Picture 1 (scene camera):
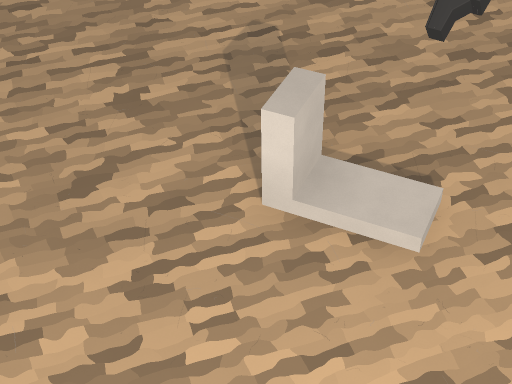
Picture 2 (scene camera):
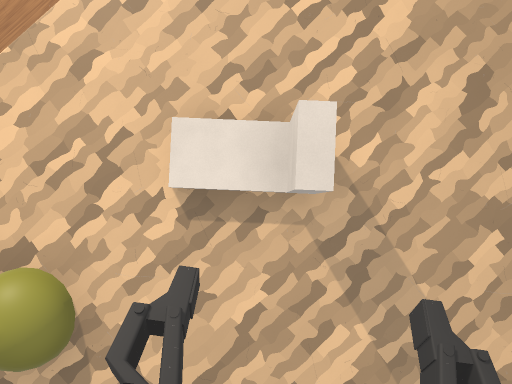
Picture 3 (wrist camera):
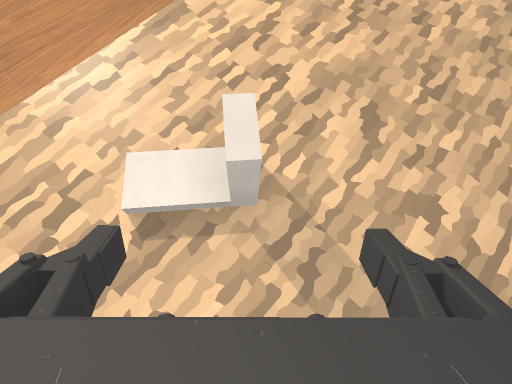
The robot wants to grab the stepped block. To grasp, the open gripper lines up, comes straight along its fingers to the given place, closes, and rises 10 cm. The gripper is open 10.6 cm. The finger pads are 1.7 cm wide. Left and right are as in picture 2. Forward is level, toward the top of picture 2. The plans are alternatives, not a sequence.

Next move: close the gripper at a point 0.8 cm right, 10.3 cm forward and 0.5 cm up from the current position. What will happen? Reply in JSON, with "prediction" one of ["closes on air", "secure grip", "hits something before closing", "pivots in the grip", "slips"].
{"prediction": "closes on air"}

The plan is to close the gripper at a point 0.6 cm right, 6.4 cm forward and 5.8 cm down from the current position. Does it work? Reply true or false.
true

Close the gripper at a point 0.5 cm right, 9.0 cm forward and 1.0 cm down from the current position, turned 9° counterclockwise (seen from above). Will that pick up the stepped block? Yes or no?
Yes

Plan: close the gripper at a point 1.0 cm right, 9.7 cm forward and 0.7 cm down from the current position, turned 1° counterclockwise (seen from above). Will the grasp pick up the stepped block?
No.

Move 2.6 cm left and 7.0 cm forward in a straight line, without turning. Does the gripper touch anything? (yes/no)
no

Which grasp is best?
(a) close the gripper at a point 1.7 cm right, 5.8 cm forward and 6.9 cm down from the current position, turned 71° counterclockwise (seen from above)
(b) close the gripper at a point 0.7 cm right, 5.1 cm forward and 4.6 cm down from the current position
(b)

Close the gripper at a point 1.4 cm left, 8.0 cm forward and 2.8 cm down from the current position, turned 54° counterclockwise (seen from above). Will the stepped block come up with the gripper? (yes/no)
yes

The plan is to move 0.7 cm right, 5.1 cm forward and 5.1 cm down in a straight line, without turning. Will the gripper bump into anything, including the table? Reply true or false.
false

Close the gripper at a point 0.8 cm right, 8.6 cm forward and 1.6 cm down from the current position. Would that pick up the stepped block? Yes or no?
Yes

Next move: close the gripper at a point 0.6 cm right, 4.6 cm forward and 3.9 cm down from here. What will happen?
It slips out as the fingers close.

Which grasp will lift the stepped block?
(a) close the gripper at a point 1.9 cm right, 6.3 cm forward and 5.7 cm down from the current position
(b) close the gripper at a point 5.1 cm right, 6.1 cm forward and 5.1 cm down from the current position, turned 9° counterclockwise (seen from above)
(a)

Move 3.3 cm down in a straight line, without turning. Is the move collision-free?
Yes.
